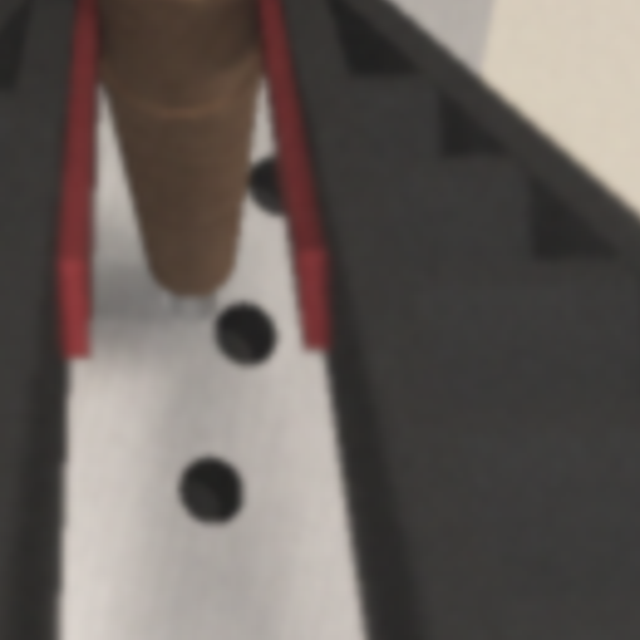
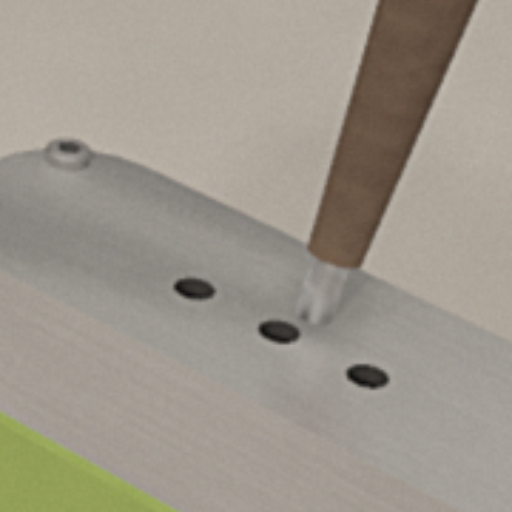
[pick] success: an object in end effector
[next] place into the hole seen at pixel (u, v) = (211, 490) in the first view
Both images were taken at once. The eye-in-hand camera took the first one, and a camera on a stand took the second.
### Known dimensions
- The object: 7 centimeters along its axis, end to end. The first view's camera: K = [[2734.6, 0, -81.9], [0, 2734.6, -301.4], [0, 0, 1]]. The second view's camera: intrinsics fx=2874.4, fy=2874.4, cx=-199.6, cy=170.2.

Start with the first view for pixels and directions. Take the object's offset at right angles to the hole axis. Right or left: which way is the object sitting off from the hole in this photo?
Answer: left

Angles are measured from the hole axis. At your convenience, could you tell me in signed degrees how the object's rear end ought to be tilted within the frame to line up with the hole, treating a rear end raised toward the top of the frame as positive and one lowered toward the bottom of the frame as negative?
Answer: -6°

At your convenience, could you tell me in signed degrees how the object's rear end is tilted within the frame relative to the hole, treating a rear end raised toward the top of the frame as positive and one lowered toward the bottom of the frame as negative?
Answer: +6°

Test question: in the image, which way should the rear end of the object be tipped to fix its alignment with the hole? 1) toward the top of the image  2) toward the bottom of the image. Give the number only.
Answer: 2

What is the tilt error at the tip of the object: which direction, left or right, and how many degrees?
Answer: Right, 13°

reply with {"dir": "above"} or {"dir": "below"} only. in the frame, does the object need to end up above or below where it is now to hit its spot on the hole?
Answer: {"dir": "below"}

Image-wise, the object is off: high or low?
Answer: High
